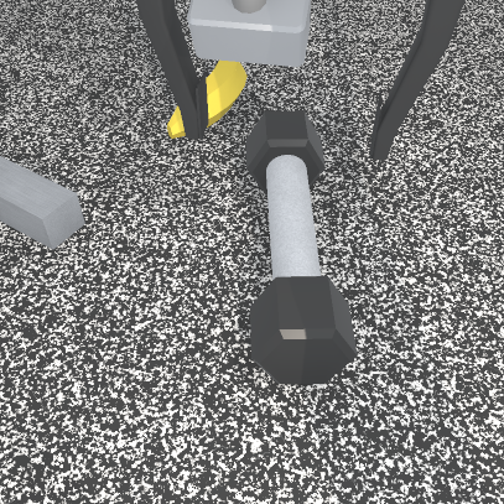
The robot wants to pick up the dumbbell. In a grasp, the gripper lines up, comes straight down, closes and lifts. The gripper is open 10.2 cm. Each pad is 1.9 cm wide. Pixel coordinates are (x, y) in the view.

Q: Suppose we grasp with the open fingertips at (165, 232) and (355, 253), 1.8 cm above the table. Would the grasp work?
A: Yes.
